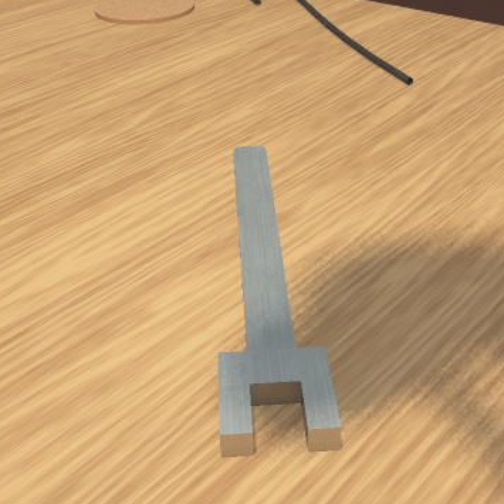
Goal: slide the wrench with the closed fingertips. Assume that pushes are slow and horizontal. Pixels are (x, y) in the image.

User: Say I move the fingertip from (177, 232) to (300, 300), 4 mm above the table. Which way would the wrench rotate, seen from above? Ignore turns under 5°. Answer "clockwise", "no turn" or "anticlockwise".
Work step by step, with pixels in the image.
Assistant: In the image, it goes mostly right.
The center of mass is at (262, 274).
The push's line passes through the center of mass.
Pushing right, through the center of mass, slides it with almost no turn.
Answer: no turn
